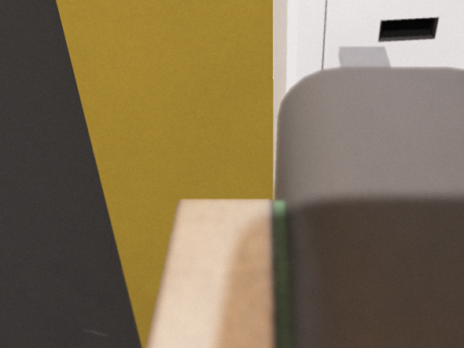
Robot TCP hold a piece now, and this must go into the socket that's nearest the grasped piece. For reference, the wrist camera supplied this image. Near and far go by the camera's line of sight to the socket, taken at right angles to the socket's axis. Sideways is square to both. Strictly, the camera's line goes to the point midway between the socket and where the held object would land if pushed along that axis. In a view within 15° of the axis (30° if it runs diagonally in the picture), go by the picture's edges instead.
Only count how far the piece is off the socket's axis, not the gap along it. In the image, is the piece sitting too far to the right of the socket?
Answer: No

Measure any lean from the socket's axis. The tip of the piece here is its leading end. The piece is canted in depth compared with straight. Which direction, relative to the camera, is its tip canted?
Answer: Away from the camera

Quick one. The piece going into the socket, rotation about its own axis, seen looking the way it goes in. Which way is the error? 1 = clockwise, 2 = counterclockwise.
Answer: 1

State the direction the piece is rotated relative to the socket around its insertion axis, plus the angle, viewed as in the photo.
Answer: clockwise, 2°

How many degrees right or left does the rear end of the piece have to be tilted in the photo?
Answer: 2° right.

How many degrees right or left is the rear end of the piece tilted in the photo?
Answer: 2° left.
